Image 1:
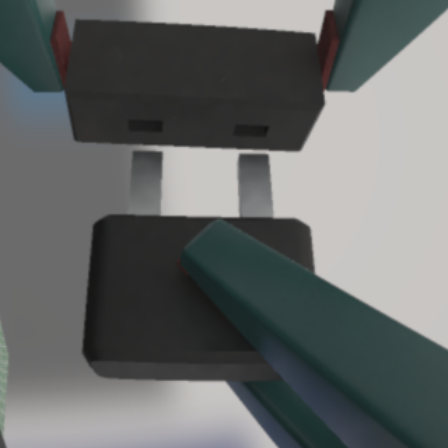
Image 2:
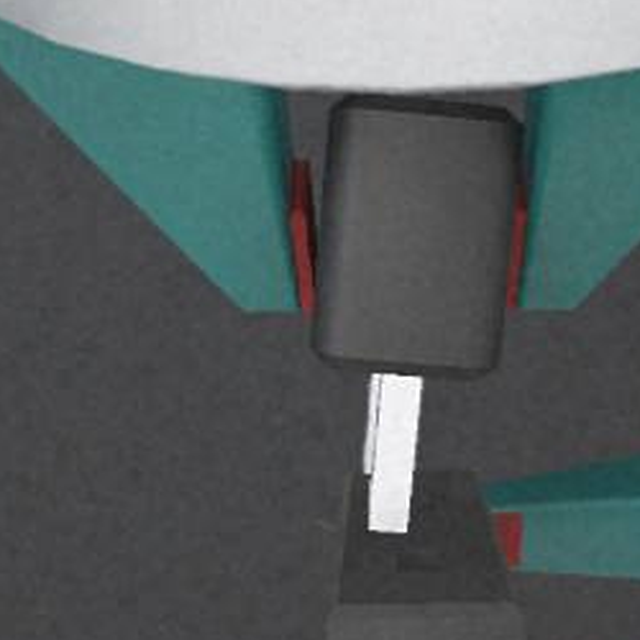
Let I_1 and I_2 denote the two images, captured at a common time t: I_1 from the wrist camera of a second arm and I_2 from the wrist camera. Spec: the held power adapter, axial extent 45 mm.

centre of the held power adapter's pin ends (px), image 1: [200, 155]
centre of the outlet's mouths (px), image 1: [198, 128]
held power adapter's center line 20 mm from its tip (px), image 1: [201, 243]
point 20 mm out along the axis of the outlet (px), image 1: [198, 219]
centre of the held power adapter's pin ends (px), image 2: [382, 496]
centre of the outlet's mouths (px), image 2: [415, 528]
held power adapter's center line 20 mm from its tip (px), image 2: [397, 330]
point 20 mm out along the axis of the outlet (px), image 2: [414, 365]
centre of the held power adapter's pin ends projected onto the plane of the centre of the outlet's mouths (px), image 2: [383, 530]
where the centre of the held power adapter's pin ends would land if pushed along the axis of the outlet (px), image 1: [200, 137]
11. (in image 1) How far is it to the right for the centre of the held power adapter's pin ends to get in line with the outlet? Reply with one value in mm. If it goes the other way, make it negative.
0
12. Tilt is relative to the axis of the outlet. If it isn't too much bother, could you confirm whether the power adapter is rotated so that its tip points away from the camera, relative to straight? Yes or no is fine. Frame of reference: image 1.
Yes
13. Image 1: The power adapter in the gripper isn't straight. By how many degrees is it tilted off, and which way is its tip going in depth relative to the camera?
6°, tip away from the camera
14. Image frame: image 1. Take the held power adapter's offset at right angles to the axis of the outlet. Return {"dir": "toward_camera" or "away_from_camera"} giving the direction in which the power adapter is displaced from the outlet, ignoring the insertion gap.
{"dir": "away_from_camera"}
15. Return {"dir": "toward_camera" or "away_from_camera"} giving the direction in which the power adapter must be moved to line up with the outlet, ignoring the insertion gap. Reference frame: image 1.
{"dir": "toward_camera"}
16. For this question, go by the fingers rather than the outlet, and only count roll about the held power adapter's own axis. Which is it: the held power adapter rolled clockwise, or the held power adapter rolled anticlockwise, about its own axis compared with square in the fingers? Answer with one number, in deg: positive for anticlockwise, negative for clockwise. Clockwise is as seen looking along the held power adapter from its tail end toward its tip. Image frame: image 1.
3
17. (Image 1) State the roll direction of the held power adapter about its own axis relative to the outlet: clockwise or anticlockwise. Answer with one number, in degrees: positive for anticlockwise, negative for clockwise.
2
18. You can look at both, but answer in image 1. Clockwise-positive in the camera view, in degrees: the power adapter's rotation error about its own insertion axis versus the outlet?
-2°
